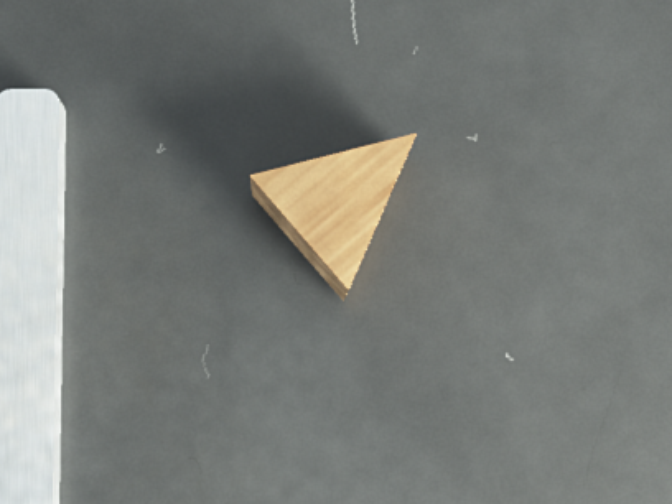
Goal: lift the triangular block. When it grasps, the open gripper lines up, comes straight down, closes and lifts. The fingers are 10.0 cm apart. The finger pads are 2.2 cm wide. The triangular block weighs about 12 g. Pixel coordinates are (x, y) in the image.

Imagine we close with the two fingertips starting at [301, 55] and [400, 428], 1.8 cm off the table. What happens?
It's held firmly, and lifts cleanly.
